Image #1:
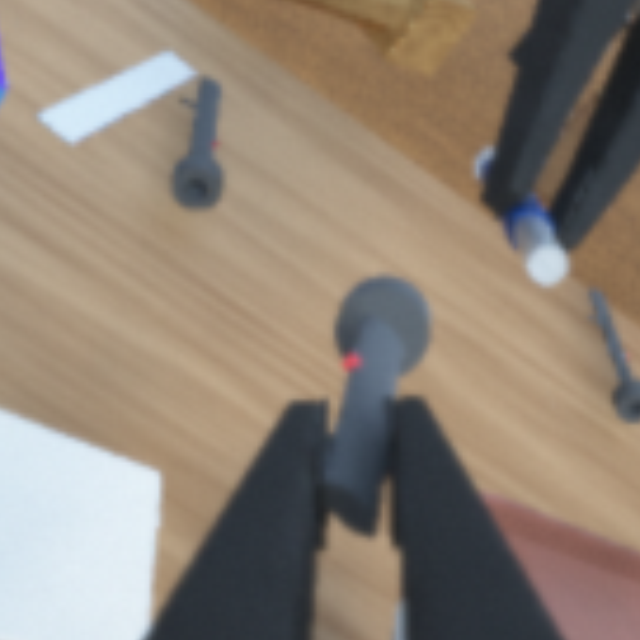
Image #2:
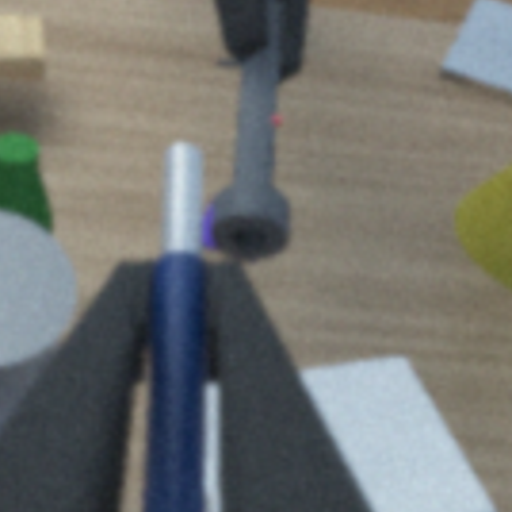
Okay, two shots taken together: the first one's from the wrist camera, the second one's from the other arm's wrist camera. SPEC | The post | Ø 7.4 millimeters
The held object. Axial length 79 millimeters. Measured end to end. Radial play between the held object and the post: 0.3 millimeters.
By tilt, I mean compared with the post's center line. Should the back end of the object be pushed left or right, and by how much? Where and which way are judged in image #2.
Left, 4°
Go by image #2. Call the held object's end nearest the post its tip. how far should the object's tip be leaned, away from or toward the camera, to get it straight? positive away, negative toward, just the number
+2°
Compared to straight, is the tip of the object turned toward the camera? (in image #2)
Yes
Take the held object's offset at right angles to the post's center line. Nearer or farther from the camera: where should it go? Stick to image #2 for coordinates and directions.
nearer
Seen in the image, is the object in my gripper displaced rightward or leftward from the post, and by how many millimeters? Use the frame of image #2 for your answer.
Rightward, 13.4 mm
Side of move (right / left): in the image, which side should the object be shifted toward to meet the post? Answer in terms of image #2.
Left
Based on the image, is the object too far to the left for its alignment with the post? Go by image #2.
No
